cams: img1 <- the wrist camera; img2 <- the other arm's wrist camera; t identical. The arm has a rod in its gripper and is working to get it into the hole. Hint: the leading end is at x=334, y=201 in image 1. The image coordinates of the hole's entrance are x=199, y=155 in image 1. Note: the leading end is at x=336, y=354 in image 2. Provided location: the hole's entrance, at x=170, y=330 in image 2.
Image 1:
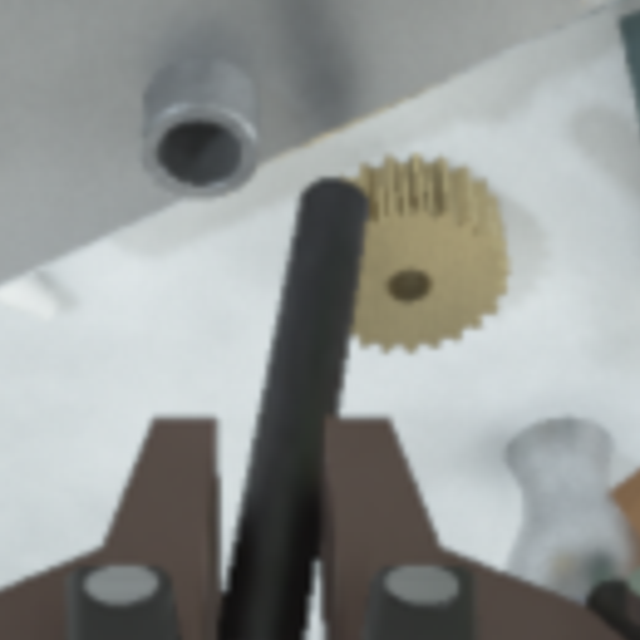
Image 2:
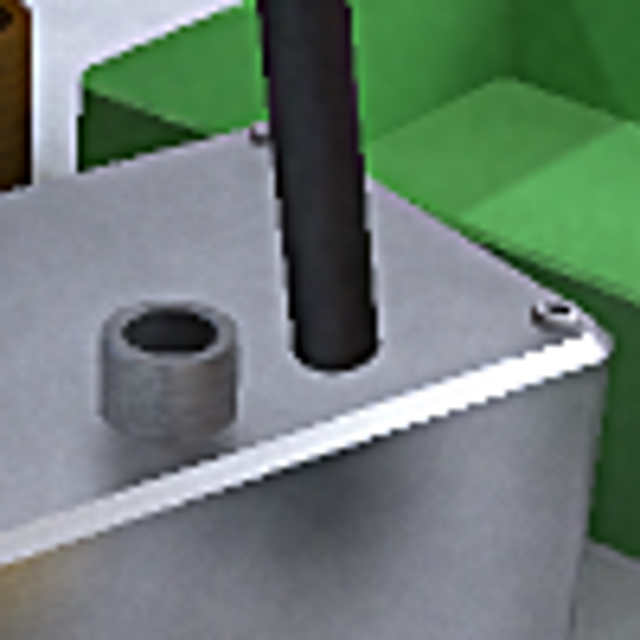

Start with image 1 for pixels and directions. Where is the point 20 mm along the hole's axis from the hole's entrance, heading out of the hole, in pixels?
x=193, y=291

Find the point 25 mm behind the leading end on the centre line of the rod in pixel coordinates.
x=305, y=374

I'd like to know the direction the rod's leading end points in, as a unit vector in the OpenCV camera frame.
[0.16, -0.79, 0.60]

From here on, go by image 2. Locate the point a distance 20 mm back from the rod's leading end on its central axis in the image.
x=317, y=150

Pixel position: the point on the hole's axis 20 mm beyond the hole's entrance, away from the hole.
x=177, y=126

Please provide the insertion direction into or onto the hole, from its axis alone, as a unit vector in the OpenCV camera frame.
[-0.07, 0.81, 0.59]

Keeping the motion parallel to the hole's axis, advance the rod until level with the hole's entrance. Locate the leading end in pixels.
x=336, y=360

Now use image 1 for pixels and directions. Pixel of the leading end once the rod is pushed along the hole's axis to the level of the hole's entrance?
x=334, y=197

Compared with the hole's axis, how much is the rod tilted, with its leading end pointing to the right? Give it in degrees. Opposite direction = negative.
8

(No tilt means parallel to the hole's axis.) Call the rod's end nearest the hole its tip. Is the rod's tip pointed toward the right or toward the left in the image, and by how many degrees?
Toward the right, 8°

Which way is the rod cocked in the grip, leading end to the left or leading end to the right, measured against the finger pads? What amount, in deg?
8° right

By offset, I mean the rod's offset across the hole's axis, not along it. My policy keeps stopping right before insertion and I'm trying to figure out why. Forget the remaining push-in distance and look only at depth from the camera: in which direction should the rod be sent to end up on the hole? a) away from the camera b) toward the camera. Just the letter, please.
b

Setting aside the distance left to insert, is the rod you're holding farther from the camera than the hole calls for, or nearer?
Farther
